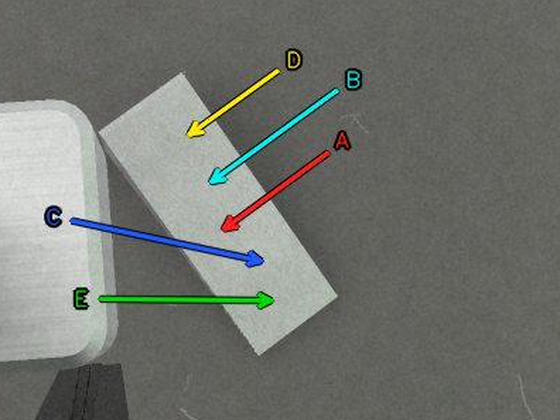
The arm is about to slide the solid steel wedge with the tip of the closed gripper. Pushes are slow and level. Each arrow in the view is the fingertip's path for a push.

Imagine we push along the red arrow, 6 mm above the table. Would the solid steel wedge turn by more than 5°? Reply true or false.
true
